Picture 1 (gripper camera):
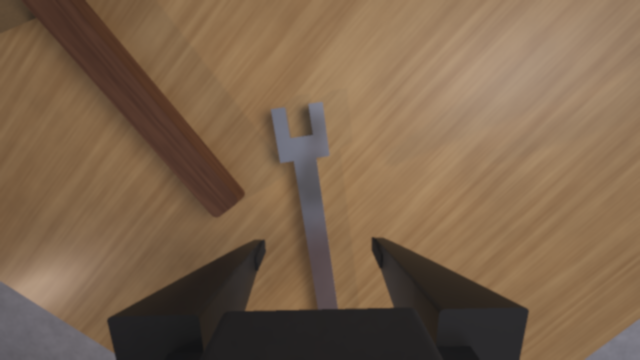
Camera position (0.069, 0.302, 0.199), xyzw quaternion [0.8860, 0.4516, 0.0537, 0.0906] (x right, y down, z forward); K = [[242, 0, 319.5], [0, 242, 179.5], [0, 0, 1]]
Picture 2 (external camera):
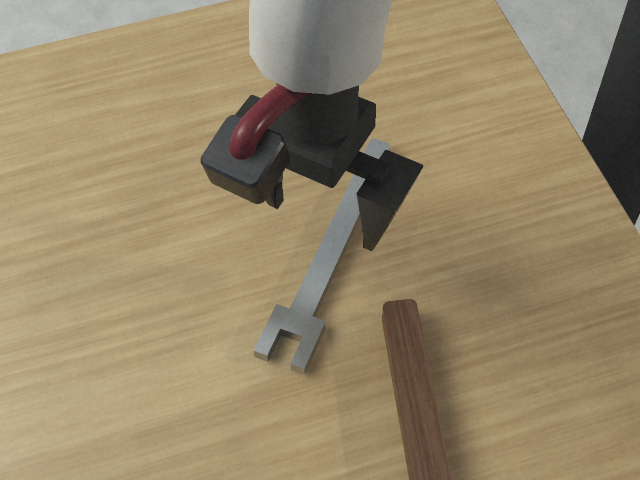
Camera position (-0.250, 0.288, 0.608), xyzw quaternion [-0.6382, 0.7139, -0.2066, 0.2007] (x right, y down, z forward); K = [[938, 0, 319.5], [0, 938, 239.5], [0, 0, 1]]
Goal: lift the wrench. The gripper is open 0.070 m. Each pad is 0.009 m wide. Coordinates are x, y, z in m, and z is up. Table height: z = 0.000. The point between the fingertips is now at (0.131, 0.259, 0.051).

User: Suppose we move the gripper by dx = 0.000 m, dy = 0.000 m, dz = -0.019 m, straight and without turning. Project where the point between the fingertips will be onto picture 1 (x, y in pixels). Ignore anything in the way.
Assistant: (318, 232)

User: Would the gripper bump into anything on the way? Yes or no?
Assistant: No

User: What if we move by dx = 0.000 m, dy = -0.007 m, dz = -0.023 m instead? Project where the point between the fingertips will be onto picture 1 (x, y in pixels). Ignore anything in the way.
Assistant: (311, 235)

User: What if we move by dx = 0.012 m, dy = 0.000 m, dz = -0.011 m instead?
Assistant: (328, 250)
